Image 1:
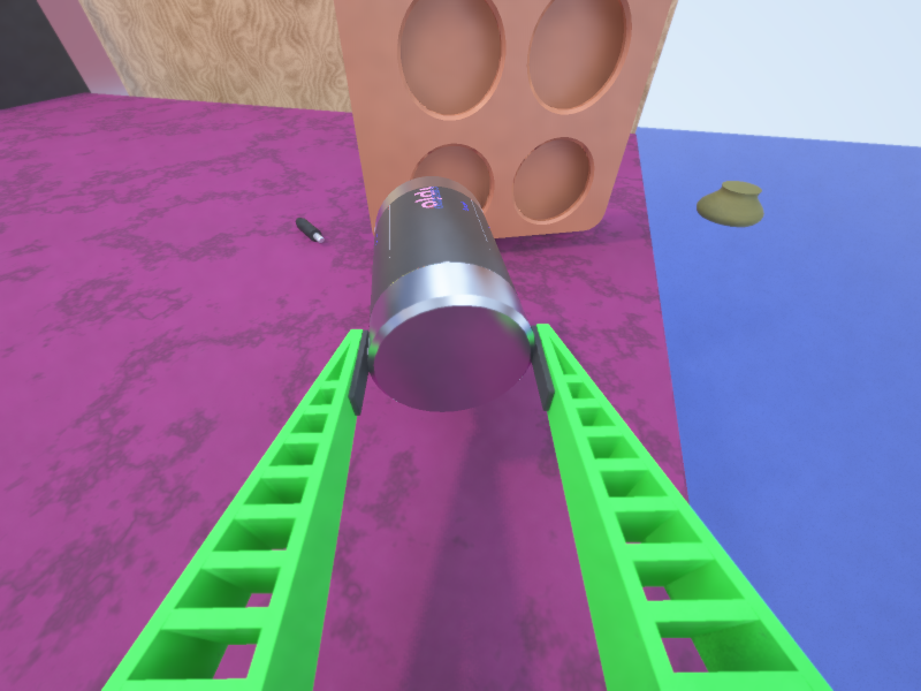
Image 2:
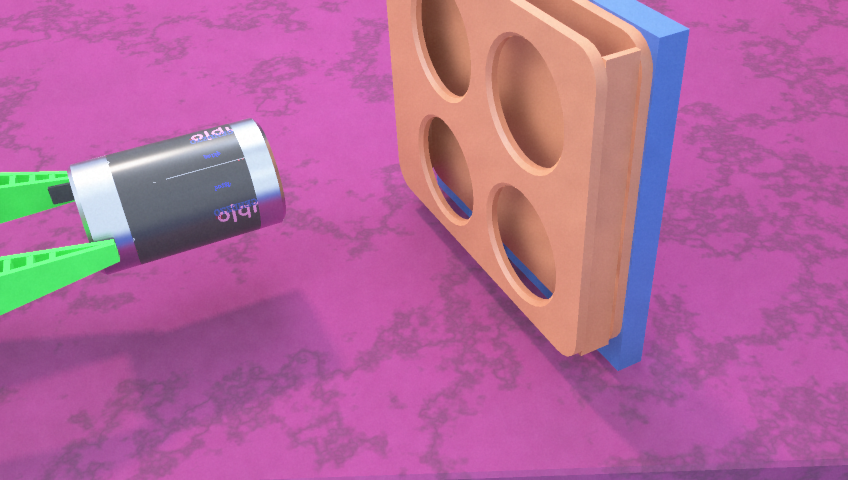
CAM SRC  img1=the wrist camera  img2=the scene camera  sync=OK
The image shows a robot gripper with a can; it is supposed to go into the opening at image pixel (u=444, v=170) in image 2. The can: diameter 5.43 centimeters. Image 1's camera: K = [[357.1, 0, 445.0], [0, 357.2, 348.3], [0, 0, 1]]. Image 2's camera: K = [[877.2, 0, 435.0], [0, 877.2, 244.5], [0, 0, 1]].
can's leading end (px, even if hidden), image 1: (430, 231)
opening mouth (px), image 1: (452, 191)
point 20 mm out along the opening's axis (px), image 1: (456, 203)
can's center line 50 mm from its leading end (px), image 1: (440, 291)
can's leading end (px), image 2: (269, 169)
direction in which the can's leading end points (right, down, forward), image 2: [0.90, -0.30, 0.31]
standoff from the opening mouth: 86 mm
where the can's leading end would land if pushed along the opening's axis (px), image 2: (421, 123)
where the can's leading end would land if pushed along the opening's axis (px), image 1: (415, 170)

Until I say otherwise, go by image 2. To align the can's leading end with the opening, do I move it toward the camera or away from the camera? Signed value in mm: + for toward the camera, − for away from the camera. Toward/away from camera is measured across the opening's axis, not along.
12

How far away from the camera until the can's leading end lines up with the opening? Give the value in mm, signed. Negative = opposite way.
-12

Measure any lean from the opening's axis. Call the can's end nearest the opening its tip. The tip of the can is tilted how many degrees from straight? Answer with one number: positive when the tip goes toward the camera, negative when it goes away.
+2°

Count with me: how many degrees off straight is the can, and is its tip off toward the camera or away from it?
2 degrees, toward the camera.

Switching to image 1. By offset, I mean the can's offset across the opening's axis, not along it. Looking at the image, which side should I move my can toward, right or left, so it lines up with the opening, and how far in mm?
Right, 19 mm
